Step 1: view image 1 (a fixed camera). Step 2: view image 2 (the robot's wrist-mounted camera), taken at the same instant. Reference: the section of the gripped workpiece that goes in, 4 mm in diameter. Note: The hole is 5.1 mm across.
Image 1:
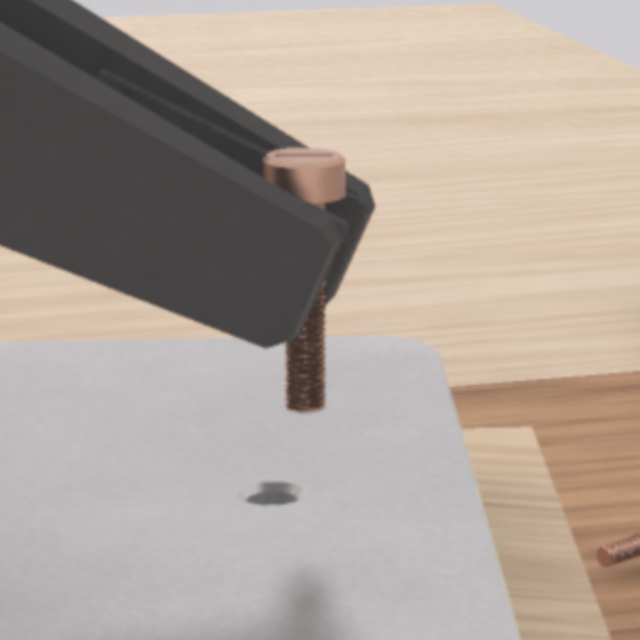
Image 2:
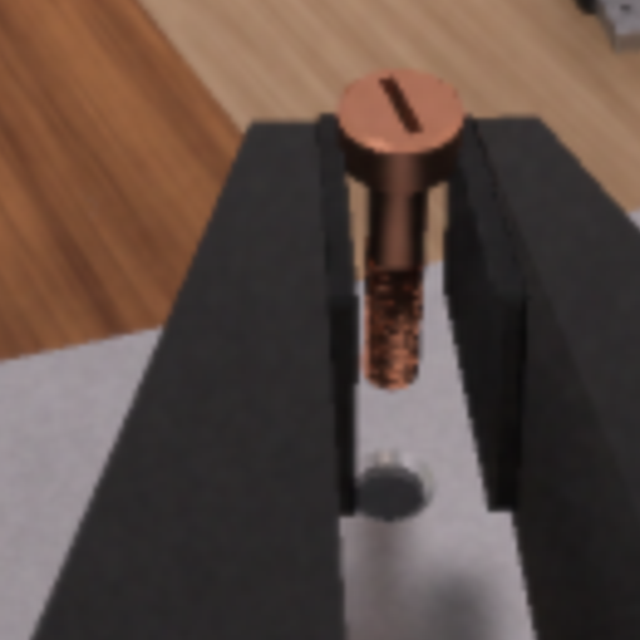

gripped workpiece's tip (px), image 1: [305, 407]
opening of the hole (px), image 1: [272, 493]
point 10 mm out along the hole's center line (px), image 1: [270, 394]
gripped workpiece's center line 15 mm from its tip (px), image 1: [304, 253]
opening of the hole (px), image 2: [388, 486]
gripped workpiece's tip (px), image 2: [390, 370]
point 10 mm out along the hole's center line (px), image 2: [393, 398]
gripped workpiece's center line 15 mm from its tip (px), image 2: [396, 216]
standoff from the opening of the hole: 9 mm
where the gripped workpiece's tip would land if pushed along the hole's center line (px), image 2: [386, 448]
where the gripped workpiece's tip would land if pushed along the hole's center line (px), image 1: [306, 496]
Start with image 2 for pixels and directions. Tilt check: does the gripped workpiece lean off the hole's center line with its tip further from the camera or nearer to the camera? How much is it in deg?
0°
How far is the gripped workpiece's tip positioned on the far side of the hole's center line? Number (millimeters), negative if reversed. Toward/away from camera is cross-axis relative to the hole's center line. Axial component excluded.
3
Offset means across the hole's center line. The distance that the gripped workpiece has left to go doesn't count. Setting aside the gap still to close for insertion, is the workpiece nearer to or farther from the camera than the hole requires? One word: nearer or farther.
farther
